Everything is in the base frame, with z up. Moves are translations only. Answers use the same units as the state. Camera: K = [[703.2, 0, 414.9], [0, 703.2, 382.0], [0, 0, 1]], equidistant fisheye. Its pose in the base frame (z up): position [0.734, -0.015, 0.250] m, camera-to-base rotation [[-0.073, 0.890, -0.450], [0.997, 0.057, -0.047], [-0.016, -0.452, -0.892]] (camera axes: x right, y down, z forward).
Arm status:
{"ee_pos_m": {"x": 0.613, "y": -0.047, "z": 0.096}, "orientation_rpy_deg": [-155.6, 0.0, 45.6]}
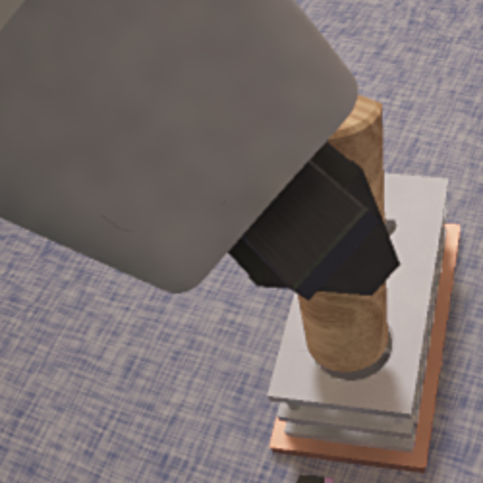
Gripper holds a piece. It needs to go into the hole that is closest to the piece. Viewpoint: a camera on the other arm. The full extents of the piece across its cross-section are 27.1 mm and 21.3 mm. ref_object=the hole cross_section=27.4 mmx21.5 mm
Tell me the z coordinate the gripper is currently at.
0.096 m
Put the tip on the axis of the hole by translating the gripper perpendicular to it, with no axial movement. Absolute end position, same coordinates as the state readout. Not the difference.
{"x": 0.609, "y": -0.047, "z": 0.096}
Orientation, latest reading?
[-155.6, 0.0, 45.6]
